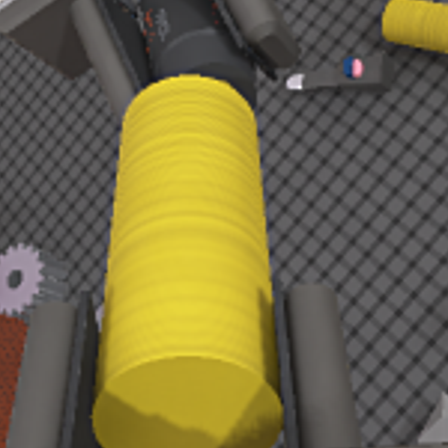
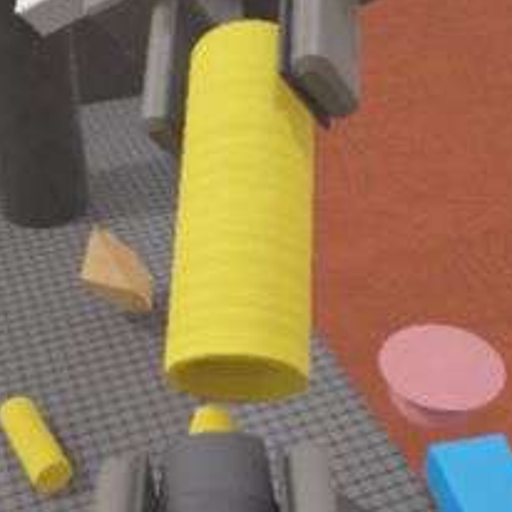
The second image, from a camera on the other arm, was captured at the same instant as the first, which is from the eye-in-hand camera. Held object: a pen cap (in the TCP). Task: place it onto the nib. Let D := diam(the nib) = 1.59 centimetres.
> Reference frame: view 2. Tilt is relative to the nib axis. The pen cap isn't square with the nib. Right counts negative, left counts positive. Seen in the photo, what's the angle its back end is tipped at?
-6°
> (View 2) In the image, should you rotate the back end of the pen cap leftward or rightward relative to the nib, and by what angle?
Leftward, 6°
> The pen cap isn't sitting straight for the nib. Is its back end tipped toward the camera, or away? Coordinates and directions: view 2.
Toward
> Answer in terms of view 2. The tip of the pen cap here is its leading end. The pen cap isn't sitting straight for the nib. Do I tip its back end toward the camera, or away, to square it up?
Away
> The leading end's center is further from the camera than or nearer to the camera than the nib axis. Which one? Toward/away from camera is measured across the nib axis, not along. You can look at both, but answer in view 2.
nearer
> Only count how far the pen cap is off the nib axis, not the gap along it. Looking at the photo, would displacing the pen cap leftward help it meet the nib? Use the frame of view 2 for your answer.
Yes
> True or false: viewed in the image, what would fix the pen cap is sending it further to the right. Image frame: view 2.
False
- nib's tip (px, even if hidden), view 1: [217, 120]
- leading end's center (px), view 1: [189, 132]
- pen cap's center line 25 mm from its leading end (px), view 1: [188, 239]
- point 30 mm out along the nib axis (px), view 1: [251, 244]
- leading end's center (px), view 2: [236, 381]
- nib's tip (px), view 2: [212, 412]
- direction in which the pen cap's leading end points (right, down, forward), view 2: [-0.05, 0.93, -0.37]
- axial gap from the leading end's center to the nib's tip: 0.0032 m
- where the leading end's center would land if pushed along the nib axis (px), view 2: [237, 402]
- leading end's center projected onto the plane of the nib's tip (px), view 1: [187, 121]
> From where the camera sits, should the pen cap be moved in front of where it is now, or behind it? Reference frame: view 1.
behind
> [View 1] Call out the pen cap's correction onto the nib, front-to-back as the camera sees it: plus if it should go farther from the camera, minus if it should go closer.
+1.3 mm
